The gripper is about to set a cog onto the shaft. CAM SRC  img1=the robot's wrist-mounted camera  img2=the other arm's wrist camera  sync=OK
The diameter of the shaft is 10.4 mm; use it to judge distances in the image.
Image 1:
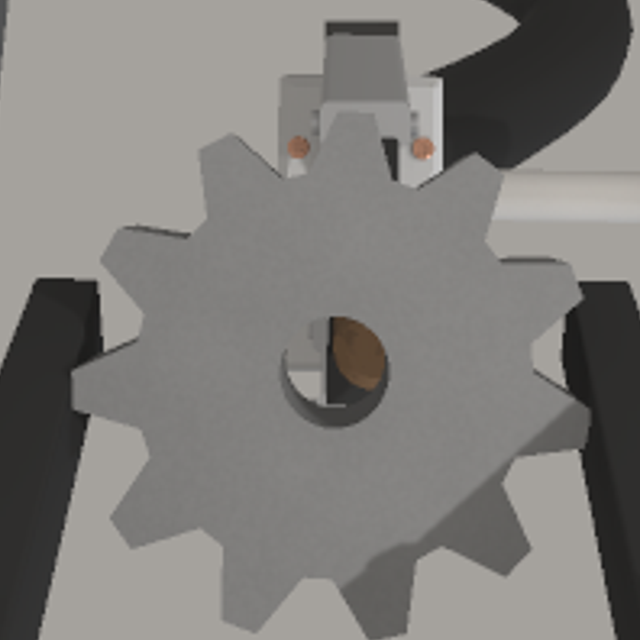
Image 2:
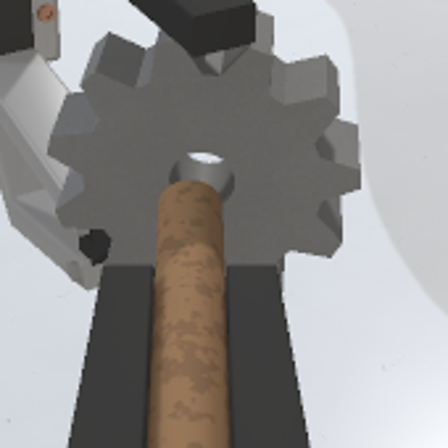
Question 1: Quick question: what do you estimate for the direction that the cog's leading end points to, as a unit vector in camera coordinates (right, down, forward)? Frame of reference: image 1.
[-0.03, 0.13, 0.99]
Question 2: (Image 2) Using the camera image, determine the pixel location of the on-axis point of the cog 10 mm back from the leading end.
[206, 151]
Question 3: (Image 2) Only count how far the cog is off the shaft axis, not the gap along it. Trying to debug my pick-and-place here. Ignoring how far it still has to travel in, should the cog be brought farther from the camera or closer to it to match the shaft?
Closer
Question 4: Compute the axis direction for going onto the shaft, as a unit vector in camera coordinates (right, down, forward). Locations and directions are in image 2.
[0.00, 0.45, -0.89]
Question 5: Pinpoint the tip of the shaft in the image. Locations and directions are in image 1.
[375, 350]
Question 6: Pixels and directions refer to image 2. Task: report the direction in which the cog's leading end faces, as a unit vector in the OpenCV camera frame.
[-0.09, 0.45, -0.89]
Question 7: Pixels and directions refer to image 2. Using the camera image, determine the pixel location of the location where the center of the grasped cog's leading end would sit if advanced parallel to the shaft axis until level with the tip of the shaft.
[202, 225]
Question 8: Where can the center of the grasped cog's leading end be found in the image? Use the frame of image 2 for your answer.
[201, 181]
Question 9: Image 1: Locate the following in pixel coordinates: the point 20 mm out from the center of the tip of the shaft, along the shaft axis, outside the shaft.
[378, 385]
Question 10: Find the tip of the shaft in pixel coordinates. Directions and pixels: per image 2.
[190, 200]
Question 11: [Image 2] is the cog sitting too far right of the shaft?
yes
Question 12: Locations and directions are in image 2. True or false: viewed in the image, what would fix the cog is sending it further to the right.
False
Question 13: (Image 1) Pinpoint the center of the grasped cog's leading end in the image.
[335, 356]
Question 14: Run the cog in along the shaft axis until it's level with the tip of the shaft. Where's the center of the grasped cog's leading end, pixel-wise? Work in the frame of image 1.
[335, 335]
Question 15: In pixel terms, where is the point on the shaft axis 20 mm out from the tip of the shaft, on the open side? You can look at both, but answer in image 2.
[190, 137]
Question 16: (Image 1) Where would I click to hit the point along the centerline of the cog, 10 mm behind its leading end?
[334, 366]
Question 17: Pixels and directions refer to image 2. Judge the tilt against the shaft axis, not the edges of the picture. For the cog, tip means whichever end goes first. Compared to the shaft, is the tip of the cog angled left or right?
Left.
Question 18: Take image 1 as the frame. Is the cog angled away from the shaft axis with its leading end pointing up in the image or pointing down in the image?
Down
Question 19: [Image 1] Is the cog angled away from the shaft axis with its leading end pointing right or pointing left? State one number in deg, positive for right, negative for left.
0
